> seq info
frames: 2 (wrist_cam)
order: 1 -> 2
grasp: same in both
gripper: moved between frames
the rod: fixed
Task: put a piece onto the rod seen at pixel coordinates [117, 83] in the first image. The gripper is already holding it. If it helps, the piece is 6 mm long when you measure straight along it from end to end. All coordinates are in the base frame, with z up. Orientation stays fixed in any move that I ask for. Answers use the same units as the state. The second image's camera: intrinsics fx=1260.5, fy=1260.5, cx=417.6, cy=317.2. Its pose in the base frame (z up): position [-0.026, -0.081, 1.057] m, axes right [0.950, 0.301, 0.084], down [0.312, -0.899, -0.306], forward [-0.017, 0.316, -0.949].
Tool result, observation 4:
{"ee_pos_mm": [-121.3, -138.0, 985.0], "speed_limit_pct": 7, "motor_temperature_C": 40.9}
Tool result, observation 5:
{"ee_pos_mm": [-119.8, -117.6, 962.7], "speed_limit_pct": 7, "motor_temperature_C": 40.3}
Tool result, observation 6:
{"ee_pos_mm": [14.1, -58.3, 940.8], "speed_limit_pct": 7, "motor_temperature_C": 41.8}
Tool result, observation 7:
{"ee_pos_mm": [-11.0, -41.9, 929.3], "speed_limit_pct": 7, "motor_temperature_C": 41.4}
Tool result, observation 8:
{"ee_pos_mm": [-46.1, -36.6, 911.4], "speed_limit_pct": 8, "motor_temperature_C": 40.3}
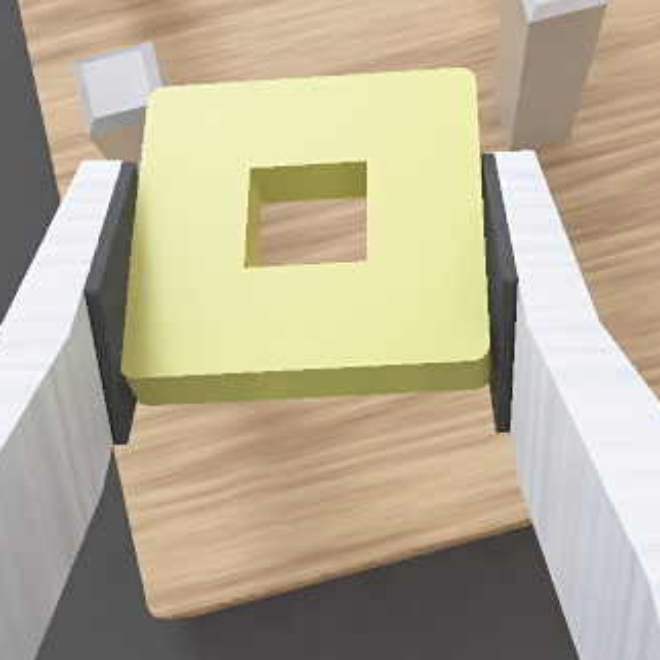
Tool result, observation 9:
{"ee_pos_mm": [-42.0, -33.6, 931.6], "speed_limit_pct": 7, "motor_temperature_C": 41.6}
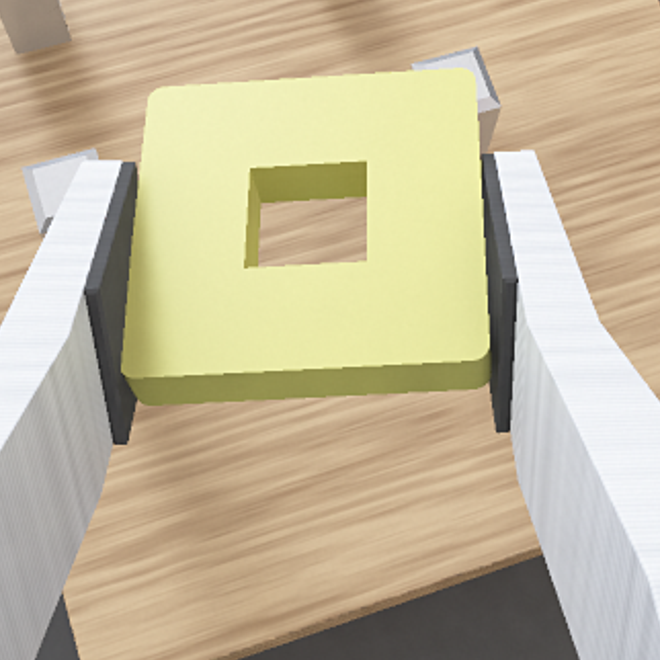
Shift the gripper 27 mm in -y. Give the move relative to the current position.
[0.0, -27.0, 0.0]

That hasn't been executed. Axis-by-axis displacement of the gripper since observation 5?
[77.8, 84.0, -31.1]
